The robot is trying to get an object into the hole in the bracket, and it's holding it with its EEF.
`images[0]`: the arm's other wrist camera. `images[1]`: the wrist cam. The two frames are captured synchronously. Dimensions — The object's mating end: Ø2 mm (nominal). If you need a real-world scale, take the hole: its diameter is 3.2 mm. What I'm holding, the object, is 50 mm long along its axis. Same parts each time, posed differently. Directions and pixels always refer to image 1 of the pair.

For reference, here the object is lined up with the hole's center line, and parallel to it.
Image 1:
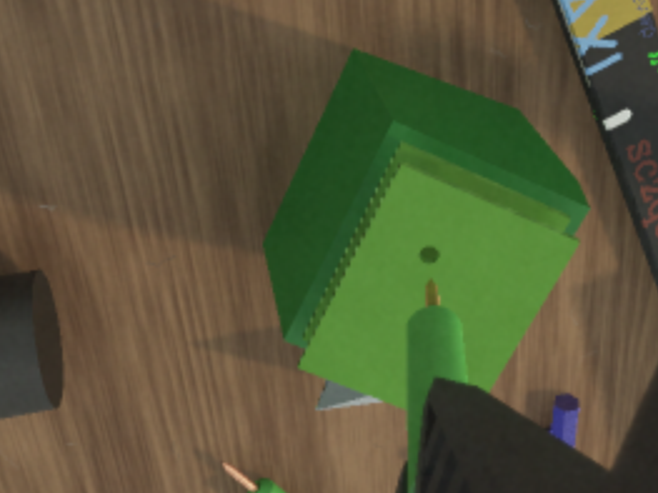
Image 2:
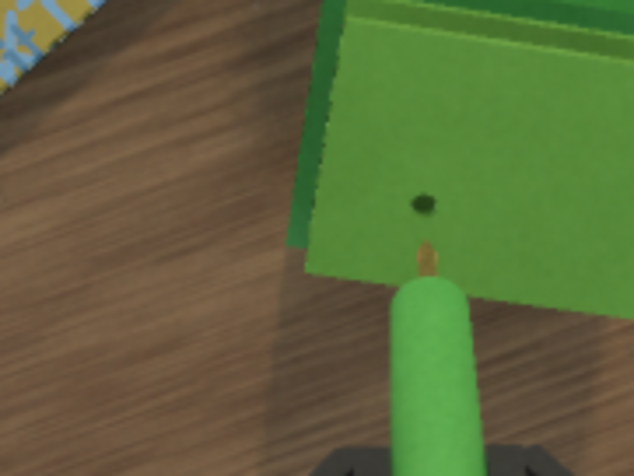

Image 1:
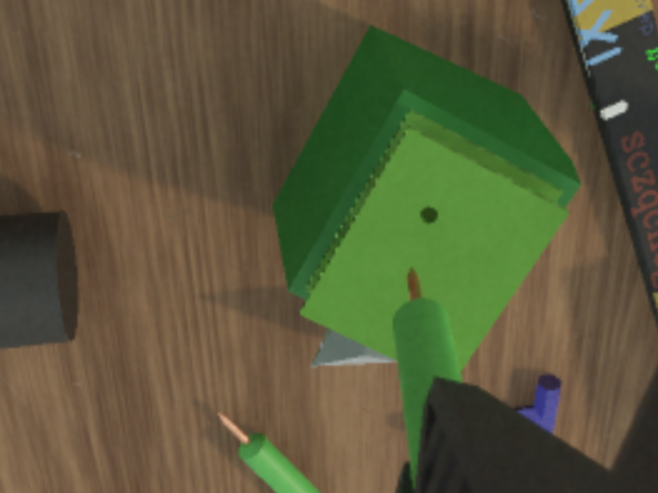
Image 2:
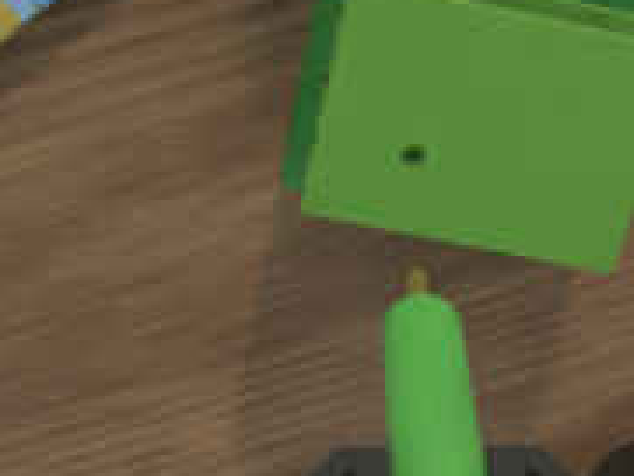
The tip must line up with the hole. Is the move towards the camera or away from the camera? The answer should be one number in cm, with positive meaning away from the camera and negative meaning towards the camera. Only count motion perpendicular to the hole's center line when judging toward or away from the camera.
0.1

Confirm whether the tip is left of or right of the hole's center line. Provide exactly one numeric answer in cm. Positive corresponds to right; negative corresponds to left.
-0.3
